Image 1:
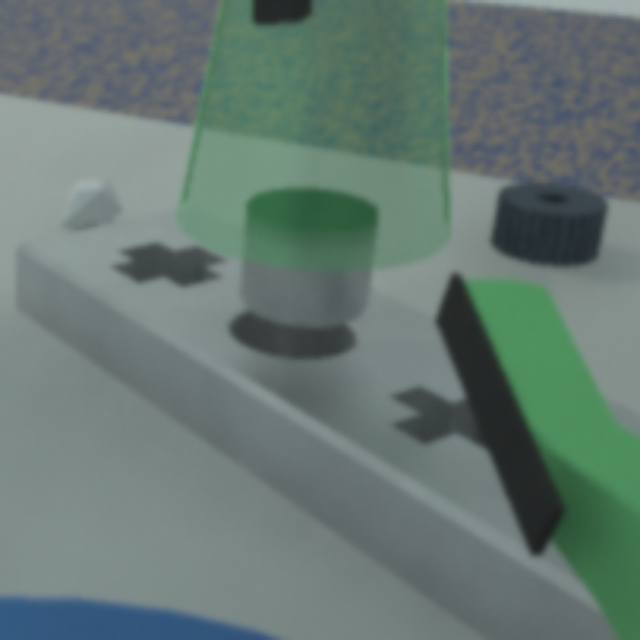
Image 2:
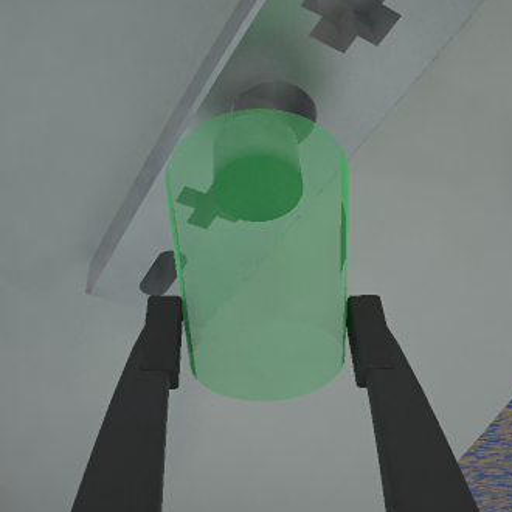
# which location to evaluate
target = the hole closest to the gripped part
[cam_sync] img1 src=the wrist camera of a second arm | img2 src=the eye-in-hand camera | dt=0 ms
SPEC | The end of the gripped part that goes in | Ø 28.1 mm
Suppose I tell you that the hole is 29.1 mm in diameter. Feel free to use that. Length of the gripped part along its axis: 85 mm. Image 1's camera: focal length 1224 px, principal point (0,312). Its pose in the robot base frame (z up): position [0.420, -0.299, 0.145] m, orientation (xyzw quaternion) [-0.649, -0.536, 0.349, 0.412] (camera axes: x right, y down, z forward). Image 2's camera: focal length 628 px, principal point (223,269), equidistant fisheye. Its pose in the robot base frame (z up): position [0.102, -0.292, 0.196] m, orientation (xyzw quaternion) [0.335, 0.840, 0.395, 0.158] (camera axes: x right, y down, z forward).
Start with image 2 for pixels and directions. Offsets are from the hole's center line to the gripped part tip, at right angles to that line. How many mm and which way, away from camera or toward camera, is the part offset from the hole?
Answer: 3.1 mm away from the camera.
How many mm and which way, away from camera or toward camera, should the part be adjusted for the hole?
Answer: 3.1 mm toward the camera.
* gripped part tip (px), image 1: (302,302)
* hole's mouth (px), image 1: (292,330)
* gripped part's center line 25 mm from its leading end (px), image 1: (313,196)
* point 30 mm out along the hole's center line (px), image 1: (304,209)
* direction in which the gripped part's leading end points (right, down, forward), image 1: [0.01, 0.91, 0.41]
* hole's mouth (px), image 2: (273,117)
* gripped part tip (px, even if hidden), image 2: (255,145)
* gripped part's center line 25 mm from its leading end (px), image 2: (258,196)
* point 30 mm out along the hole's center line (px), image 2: (279,175)
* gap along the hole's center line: 10.7 mm
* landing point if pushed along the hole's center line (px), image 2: (254,126)
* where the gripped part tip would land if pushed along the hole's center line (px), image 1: (298,344)
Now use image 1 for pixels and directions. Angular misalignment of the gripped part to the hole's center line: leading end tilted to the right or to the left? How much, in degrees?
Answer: 0°
